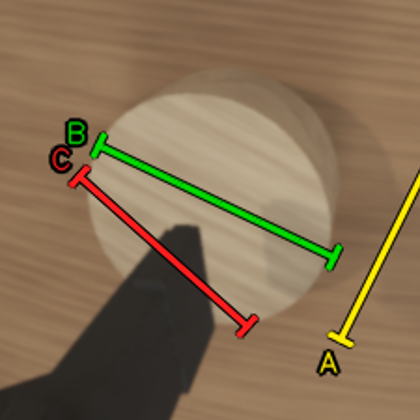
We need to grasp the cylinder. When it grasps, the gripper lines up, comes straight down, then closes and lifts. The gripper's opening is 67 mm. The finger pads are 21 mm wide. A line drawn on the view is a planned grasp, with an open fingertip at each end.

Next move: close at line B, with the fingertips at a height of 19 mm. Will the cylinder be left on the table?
No
